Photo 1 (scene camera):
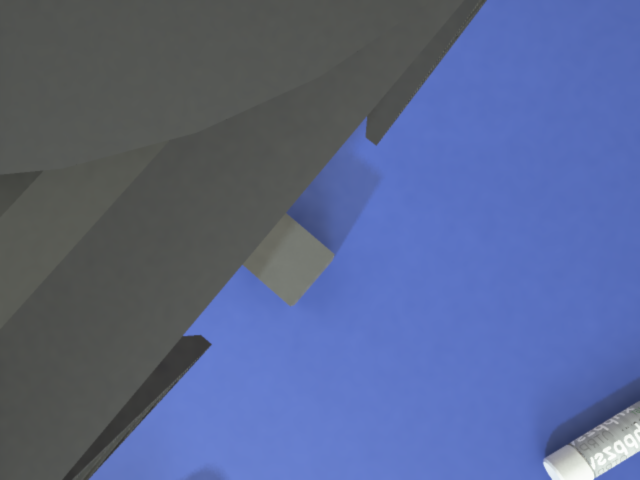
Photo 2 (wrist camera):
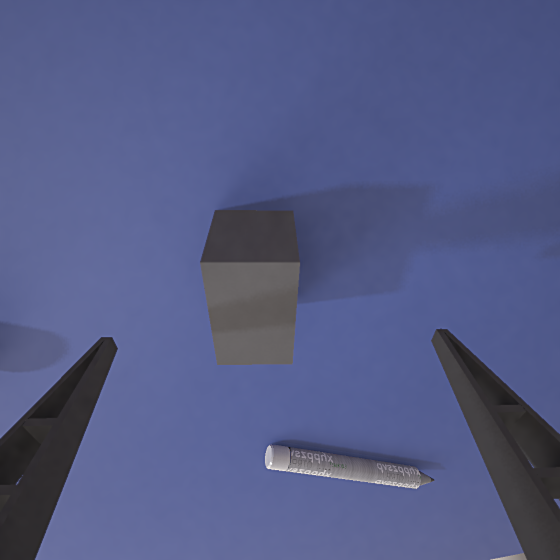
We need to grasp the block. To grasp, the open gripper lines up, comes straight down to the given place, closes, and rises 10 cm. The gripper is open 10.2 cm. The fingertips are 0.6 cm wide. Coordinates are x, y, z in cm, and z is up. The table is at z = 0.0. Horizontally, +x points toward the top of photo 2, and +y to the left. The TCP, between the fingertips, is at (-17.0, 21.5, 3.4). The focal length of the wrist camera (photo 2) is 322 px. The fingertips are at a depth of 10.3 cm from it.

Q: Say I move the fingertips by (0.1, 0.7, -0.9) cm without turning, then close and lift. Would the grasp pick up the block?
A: Yes.

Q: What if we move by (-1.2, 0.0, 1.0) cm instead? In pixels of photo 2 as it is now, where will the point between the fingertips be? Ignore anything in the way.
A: (276, 387)

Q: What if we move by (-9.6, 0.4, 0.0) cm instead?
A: (270, 464)

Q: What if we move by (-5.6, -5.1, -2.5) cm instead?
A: (379, 373)

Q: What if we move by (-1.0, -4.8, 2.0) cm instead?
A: (438, 409)

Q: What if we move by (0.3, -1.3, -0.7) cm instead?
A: (315, 315)

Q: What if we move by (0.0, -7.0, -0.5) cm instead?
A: (482, 324)

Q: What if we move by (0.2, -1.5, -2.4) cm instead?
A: (315, 285)
